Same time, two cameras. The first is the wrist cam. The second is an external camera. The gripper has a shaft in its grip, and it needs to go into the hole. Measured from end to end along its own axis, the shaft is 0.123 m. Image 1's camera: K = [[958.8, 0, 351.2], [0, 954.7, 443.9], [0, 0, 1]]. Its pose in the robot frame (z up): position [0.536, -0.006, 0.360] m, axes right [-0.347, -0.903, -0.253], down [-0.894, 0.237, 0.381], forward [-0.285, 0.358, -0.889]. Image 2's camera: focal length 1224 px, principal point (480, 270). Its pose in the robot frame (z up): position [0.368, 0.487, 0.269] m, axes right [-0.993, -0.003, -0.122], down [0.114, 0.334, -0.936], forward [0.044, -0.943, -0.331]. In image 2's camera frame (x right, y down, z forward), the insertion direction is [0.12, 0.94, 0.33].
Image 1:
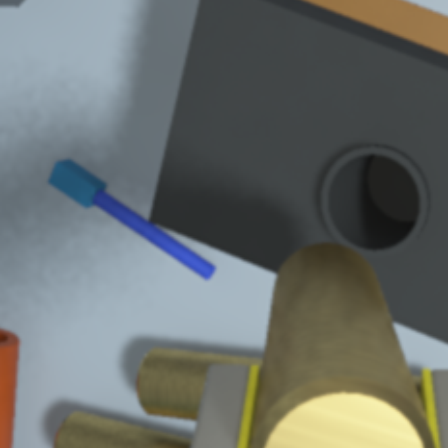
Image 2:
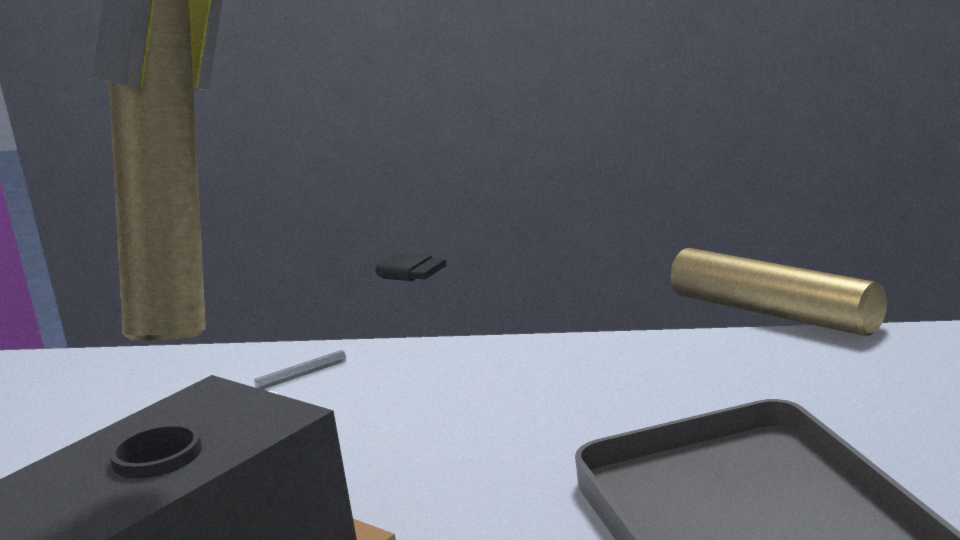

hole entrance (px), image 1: (373, 203)
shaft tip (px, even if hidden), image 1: (326, 294)
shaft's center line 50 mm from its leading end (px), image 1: (331, 343)
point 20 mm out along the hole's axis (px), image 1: (357, 214)
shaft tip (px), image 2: (164, 336)
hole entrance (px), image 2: (154, 444)
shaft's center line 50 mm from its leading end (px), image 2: (157, 196)
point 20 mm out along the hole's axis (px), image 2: (143, 396)
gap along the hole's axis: 45.7 mm
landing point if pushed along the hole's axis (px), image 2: (190, 450)
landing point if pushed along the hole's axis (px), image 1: (366, 259)
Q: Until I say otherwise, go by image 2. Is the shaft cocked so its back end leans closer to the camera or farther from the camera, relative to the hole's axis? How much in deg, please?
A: farther, 15°
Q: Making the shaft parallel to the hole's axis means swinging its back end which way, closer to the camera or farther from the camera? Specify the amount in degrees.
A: closer, 15°
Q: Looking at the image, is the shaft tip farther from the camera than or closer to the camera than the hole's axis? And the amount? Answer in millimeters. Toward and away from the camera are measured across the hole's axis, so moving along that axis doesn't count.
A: closer, 12.8 mm
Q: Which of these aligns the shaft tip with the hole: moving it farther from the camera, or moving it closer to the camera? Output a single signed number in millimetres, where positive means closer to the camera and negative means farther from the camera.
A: -12.8
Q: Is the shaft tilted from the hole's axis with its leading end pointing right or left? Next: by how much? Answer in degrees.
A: left, 10°
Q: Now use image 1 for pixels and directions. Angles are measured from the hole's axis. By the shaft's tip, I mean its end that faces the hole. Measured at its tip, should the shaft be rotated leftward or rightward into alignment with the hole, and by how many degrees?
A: Rightward, 17°
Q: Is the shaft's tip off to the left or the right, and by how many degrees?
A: The left, 17°
